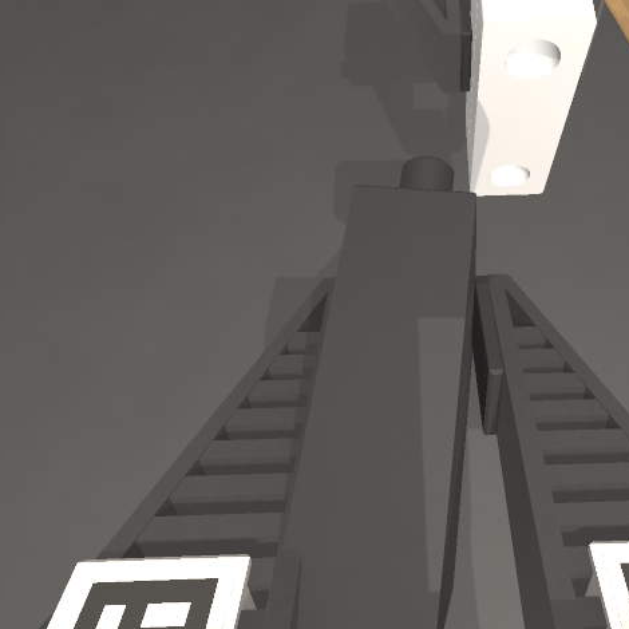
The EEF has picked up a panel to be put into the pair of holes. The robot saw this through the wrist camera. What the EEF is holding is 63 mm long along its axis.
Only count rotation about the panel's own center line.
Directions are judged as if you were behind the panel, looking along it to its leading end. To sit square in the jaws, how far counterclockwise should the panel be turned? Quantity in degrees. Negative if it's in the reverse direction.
-5
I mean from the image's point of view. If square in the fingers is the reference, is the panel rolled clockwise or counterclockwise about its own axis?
counterclockwise
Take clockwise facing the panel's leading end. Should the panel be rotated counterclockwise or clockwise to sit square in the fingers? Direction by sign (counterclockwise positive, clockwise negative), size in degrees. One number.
5
